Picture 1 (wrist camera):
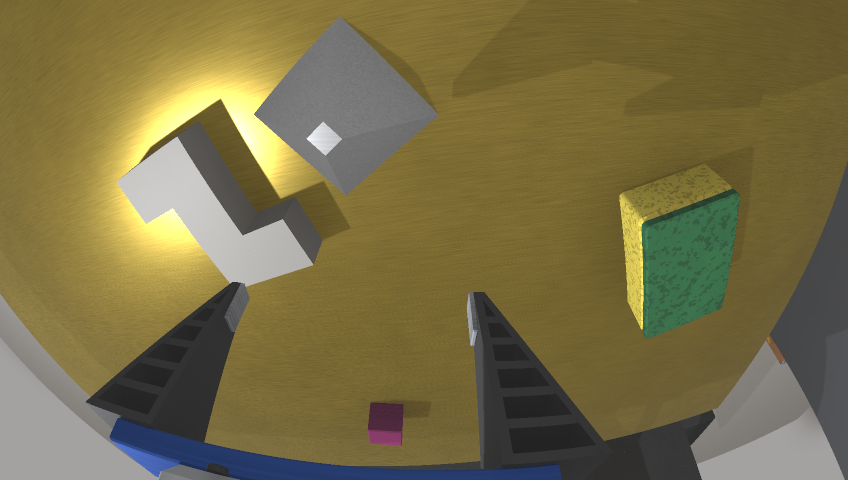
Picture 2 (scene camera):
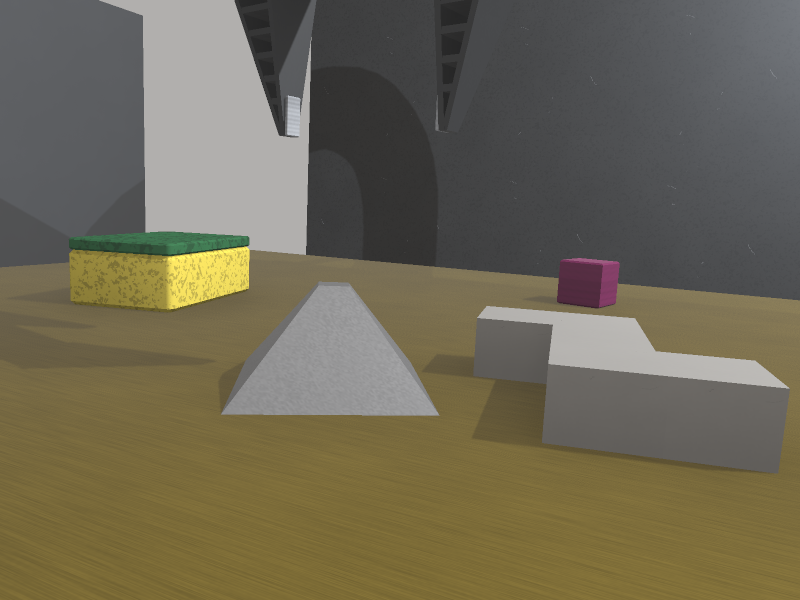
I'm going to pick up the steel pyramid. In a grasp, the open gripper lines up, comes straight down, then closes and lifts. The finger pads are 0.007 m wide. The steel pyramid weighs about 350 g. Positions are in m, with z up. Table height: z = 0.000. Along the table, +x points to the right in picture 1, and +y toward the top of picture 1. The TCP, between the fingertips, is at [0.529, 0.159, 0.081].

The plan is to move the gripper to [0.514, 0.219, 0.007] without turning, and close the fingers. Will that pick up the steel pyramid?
No
